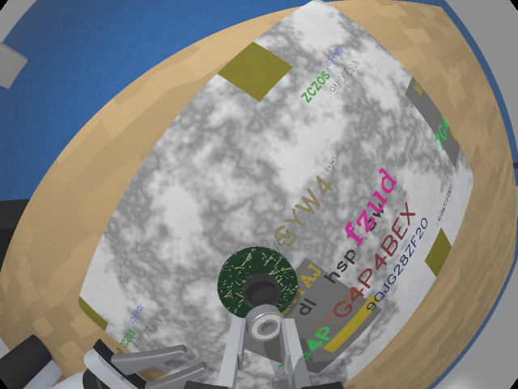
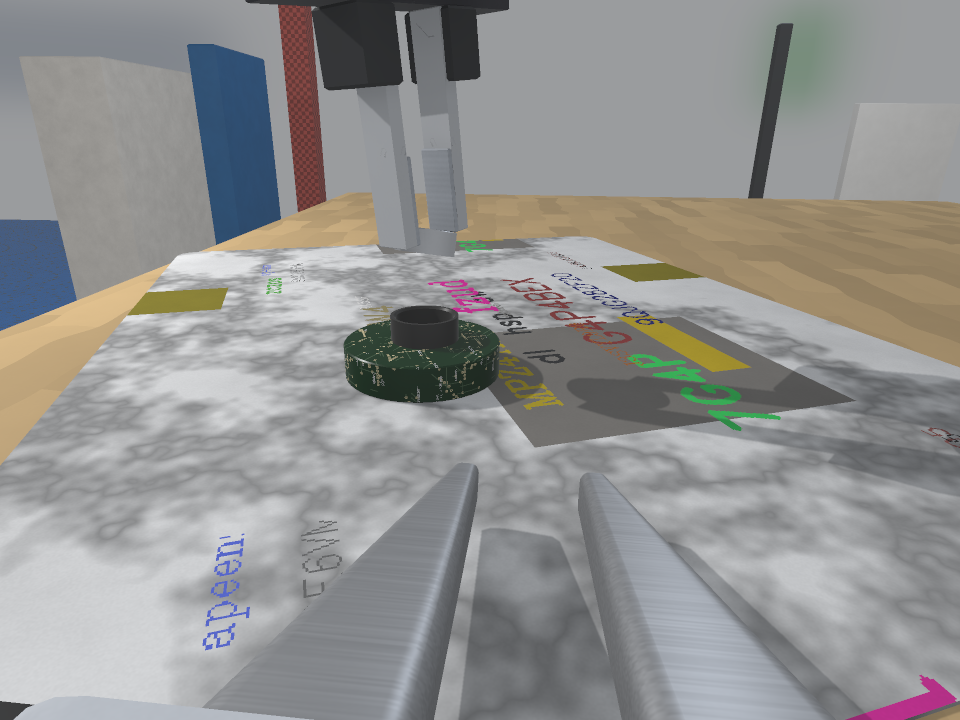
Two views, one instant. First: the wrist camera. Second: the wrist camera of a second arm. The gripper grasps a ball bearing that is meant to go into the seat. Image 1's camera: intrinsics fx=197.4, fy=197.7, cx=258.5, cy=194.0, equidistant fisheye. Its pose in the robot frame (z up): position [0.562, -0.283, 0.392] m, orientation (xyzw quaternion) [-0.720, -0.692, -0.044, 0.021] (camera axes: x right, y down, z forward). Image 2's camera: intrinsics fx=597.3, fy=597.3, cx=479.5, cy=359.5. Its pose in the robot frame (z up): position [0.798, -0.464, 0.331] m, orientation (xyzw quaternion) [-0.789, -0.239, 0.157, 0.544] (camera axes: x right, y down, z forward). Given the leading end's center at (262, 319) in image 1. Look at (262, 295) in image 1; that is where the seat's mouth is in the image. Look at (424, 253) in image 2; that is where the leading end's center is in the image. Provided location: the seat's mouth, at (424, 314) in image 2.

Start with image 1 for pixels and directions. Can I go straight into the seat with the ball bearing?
Not yet. Tilt the ball bearing's back end 12° left, pivoting on its leading end. Move the ball bearing 3 mm right and 3 mm closer to the camera. Then guide it straight in.
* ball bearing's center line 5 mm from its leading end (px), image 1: (265, 323)
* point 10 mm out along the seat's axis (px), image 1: (263, 302)
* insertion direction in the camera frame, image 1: [-0.09, -0.03, 1.00]
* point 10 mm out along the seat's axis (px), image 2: (423, 291)
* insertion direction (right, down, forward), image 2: [-0.01, 0.93, 0.36]
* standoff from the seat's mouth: 27 mm
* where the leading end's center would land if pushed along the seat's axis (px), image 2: (426, 317)
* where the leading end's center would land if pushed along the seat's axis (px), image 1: (258, 298)
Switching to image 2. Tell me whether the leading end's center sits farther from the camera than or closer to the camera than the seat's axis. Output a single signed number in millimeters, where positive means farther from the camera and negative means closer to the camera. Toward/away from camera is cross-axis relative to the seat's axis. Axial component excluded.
-4
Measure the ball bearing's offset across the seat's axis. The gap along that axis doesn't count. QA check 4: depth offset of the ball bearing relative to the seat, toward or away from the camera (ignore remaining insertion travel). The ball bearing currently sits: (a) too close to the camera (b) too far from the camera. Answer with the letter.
a
